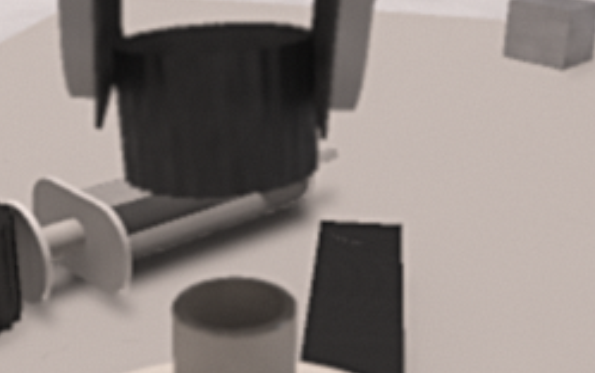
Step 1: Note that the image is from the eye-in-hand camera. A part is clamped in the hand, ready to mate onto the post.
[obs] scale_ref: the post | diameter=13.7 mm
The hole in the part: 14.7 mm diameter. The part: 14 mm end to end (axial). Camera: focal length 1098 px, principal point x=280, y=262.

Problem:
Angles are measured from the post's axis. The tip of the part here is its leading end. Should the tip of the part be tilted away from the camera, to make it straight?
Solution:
Yes

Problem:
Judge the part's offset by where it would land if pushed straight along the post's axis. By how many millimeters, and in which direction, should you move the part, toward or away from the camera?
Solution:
3 mm toward the camera

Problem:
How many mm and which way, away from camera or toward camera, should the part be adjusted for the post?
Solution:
3 mm toward the camera.

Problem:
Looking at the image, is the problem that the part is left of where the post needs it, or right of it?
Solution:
It's left of it.

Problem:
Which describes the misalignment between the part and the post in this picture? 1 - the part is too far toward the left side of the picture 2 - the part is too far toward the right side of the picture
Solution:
1

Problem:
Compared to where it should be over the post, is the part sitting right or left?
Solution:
left

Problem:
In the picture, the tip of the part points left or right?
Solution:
right

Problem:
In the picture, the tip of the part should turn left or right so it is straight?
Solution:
left
